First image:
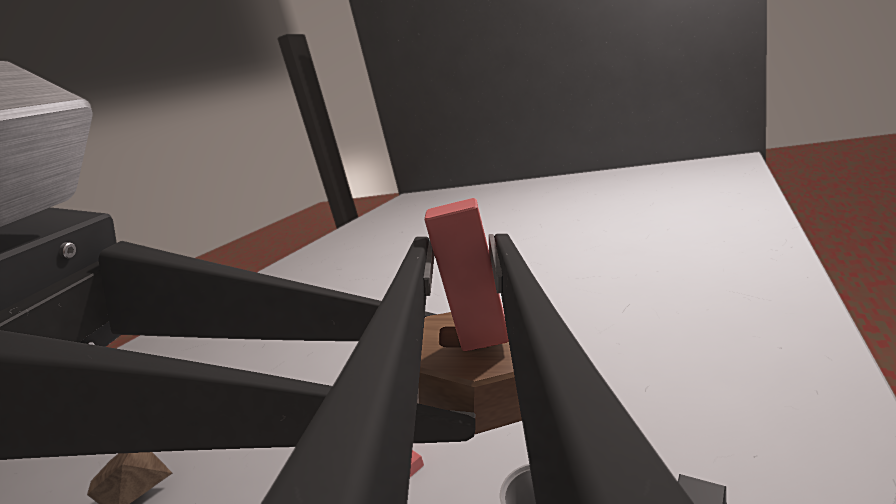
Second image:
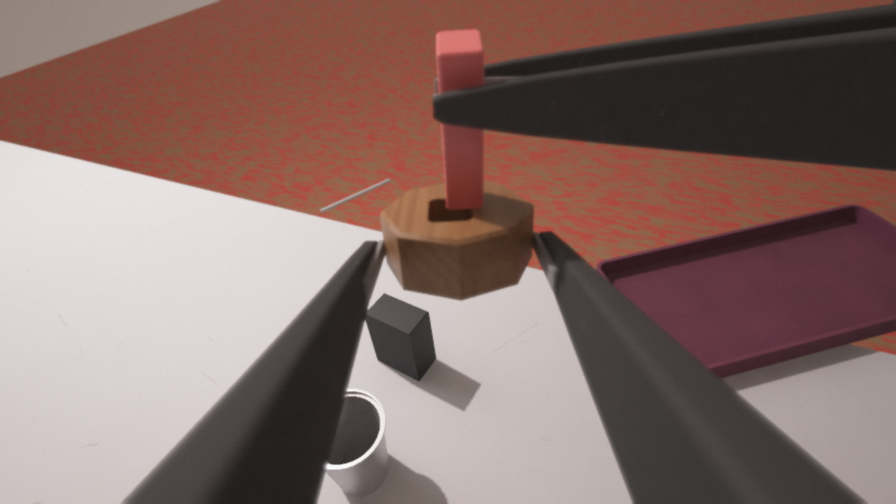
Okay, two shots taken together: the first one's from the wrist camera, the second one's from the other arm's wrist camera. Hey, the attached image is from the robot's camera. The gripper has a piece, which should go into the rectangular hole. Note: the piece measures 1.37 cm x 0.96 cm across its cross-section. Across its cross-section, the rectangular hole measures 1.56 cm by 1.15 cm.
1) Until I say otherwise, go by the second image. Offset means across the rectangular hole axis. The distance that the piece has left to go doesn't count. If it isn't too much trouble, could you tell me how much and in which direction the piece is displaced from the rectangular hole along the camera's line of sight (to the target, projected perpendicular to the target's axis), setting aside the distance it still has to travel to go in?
5.4 mm away from the camera
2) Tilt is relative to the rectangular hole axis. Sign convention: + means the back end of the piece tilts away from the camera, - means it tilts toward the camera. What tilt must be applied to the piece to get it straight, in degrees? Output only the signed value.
+15
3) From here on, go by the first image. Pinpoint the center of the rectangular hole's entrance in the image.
[465, 336]
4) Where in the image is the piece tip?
[485, 338]
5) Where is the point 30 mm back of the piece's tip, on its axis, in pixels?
[459, 242]
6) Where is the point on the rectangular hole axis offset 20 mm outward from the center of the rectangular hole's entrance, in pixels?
[467, 274]
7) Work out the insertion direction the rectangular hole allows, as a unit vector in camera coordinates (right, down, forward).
[0.00, 0.93, 0.36]
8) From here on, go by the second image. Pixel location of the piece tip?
[464, 194]
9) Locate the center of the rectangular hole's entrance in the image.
[450, 209]
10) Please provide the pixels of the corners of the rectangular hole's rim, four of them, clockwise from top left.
[428, 199], [470, 196], [473, 220], [426, 223]
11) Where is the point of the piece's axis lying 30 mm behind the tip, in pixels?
[460, 85]
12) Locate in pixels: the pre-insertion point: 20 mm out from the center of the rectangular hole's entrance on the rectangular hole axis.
[445, 132]
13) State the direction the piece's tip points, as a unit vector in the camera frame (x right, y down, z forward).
[0.05, 0.73, 0.69]
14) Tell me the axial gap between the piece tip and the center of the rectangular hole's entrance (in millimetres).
1.8 mm
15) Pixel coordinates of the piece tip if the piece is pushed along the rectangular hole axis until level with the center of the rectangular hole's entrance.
[464, 200]
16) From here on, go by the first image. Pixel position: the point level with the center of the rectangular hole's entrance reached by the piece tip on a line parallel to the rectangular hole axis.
[485, 344]
